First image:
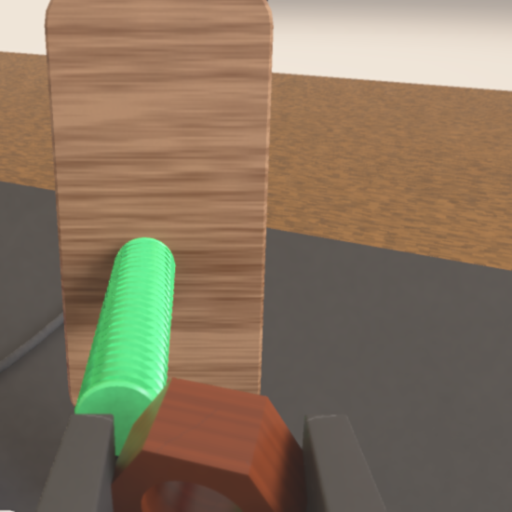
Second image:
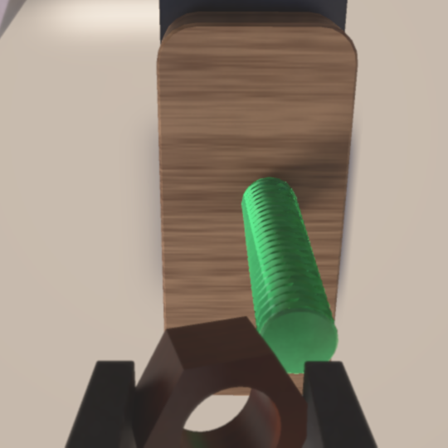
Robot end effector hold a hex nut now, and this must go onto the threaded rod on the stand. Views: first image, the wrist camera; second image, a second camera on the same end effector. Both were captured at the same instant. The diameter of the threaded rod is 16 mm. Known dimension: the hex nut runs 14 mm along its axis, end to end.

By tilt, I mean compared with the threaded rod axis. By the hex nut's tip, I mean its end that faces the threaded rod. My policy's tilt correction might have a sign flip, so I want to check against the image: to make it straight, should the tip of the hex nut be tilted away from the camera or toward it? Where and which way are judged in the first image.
The tip should be tilted away from the camera.
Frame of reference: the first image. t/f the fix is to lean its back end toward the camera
true
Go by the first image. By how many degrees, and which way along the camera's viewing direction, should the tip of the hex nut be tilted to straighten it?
12° away from the camera
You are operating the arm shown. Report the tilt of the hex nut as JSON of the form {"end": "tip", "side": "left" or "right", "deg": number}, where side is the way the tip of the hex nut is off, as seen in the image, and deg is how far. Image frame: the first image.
{"end": "tip", "side": "right", "deg": 15}
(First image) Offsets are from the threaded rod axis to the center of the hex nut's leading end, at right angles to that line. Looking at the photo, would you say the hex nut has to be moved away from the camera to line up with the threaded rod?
Yes
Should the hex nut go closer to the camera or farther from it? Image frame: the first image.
Farther
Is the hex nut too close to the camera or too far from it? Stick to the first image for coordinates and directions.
Too close
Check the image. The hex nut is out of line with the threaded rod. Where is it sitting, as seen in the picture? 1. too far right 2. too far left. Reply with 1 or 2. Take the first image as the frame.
1
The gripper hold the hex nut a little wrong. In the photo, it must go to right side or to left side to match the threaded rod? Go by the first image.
Left side
